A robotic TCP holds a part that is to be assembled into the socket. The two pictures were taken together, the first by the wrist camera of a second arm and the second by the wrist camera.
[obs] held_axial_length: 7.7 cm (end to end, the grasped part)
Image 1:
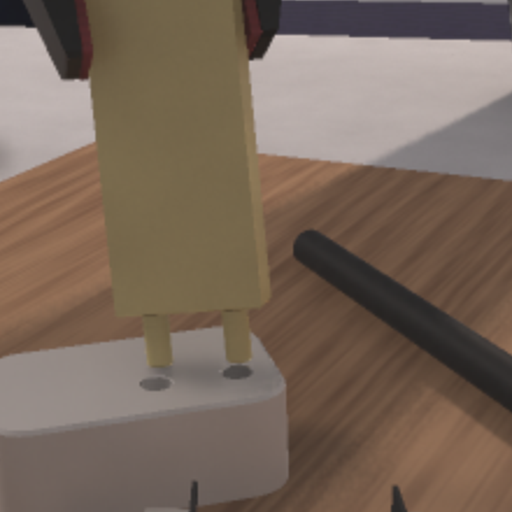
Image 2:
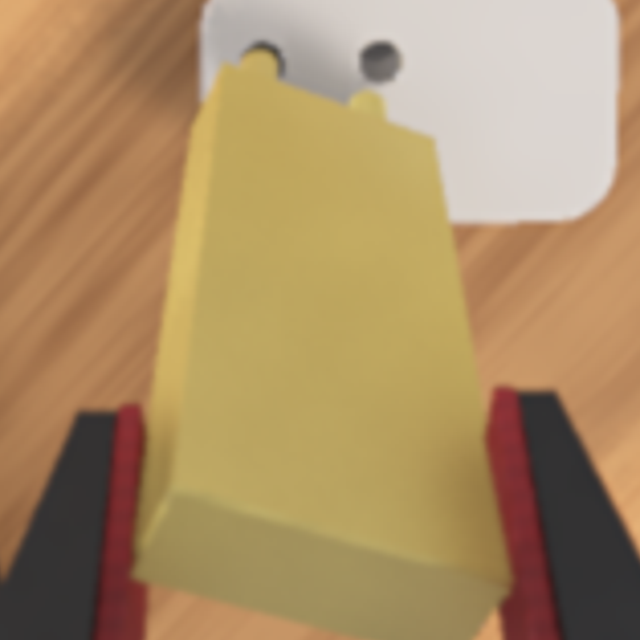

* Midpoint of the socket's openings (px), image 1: (197, 377)
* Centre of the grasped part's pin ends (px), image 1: (199, 363)
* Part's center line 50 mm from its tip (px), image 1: (174, 121)
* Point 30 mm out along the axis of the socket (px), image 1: (188, 239)
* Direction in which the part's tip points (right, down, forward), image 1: [0.10, 0.99, 0.11]
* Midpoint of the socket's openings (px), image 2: (321, 63)
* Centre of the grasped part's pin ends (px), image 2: (313, 84)
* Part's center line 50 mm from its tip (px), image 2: (317, 341)
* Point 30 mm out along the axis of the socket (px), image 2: (324, 136)
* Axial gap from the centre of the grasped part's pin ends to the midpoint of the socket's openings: 2 mm
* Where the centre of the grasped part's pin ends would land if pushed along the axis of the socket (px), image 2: (313, 81)
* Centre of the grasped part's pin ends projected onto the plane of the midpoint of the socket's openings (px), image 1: (200, 371)
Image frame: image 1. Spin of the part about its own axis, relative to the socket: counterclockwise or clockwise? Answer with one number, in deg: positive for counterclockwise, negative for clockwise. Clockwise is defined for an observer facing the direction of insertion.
-24
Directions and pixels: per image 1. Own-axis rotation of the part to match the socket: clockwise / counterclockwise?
Counterclockwise
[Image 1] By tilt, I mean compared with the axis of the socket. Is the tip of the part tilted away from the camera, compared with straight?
No
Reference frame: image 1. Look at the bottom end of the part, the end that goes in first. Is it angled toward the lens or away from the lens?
toward
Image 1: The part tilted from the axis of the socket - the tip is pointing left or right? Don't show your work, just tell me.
Right
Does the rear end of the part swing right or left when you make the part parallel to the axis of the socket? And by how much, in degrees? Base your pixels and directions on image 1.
Right, 2°
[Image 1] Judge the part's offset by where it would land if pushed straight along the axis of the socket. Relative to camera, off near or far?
Far
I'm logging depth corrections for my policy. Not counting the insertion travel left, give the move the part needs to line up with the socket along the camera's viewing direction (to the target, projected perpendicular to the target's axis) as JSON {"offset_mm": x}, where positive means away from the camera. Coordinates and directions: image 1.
{"offset_mm": -3}
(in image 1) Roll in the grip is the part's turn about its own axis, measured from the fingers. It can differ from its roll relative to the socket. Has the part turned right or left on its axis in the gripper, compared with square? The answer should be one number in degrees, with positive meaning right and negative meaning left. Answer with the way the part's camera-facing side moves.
-24
